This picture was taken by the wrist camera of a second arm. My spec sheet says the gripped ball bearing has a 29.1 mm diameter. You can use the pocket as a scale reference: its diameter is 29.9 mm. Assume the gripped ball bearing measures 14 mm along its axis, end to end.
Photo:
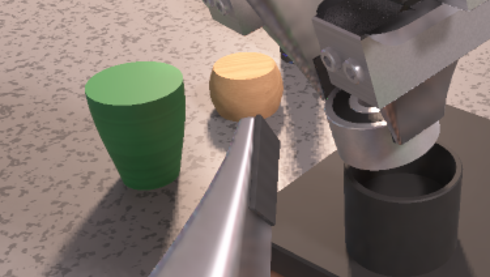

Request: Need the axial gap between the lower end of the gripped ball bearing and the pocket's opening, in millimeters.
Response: 8.5 mm
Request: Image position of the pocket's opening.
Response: (403, 164)
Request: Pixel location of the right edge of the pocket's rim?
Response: (456, 165)
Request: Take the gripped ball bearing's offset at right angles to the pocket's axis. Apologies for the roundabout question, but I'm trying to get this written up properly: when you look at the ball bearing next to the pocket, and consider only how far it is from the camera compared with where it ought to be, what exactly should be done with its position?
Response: Move it closer to the camera
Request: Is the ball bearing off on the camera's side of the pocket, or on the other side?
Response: the other side
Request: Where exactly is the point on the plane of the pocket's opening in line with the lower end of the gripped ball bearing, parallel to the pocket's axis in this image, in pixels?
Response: (387, 160)
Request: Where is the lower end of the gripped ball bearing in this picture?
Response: (388, 135)
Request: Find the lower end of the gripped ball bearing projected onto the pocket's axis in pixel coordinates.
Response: (404, 139)
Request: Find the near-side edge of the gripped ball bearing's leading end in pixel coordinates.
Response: (387, 169)
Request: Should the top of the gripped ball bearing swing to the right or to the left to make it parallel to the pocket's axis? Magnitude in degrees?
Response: right, 13°
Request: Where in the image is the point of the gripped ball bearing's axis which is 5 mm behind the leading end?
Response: (384, 121)
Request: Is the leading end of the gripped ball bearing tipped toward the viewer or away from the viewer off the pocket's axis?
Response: away
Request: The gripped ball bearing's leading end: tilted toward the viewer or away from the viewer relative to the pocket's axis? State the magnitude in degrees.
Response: away, 4°
